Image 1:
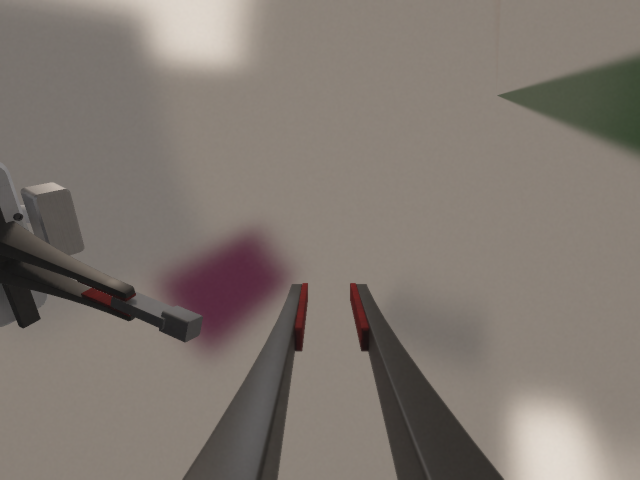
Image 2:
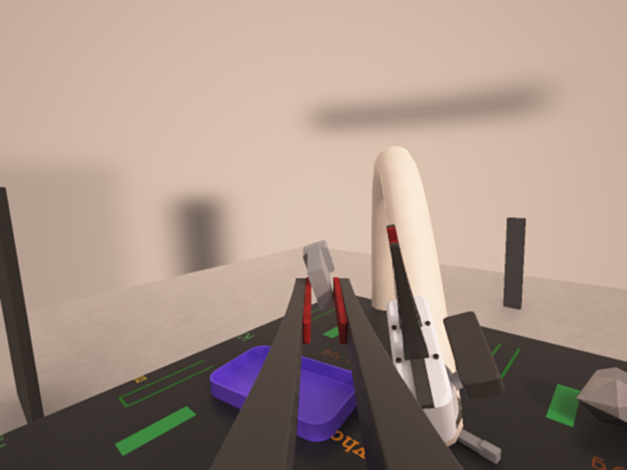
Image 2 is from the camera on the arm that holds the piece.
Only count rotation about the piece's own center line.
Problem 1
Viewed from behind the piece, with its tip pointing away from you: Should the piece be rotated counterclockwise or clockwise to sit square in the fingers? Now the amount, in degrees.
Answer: clockwise, 19°
